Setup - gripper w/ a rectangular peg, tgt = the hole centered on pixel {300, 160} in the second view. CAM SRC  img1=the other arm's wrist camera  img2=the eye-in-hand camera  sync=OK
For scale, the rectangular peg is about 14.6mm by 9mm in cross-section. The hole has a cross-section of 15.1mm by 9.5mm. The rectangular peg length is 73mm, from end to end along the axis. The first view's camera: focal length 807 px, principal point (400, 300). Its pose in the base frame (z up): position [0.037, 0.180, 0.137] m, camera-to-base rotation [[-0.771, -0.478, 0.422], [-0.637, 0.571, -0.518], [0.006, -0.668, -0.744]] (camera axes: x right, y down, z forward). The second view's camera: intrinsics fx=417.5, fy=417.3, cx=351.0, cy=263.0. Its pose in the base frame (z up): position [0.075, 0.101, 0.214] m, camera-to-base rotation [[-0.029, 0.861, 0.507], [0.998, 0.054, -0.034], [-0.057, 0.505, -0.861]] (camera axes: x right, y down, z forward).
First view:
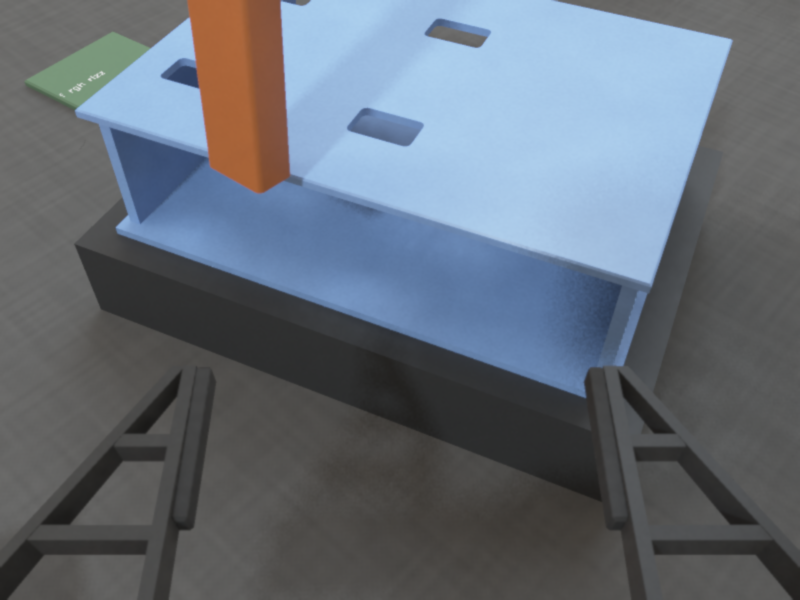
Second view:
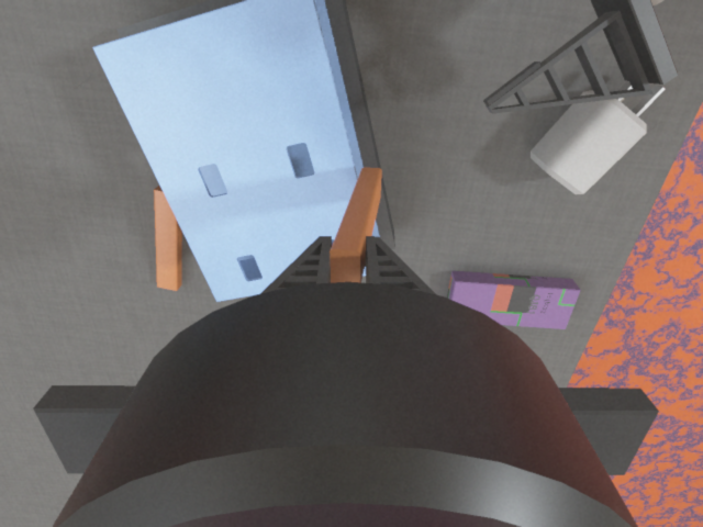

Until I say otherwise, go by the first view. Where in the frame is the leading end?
(250, 170)
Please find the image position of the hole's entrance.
(385, 126)
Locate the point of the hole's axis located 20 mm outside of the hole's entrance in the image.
(384, 42)
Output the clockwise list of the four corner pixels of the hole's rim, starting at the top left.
(363, 106), (426, 123), (408, 148), (344, 129)
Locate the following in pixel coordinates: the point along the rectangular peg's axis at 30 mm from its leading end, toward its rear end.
(235, 23)
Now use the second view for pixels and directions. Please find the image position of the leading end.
(371, 183)
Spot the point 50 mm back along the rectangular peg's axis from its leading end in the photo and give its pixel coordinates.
(355, 235)
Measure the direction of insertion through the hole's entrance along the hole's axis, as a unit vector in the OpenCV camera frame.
[0.06, -0.51, 0.86]
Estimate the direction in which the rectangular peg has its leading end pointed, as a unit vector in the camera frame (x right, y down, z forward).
[0.14, -0.51, 0.84]
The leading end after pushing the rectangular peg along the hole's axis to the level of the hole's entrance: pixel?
(371, 180)
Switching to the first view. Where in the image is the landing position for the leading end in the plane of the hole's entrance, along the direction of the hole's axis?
(252, 185)
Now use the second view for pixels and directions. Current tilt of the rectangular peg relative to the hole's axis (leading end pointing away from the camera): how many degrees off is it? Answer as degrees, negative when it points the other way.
-2
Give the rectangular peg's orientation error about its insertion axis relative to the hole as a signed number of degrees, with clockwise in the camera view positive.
14°
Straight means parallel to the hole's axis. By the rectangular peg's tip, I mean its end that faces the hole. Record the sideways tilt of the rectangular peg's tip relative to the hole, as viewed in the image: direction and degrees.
Right, 5°
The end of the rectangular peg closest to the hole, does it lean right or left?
It leans right.
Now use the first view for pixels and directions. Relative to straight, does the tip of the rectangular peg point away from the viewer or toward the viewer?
toward
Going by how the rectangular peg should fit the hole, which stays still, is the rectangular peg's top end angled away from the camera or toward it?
The top end is angled 4 degrees away from the camera.
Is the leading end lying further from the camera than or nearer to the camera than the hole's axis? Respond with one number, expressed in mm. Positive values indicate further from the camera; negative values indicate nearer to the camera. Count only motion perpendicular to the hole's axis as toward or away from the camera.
-16.5
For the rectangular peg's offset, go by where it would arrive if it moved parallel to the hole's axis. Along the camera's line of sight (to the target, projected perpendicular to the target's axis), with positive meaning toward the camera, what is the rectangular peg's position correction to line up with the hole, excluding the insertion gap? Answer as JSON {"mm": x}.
{"mm": -16.5}
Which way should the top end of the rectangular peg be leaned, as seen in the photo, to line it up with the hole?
Left
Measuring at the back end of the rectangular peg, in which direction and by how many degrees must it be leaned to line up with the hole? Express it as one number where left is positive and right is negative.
+3°
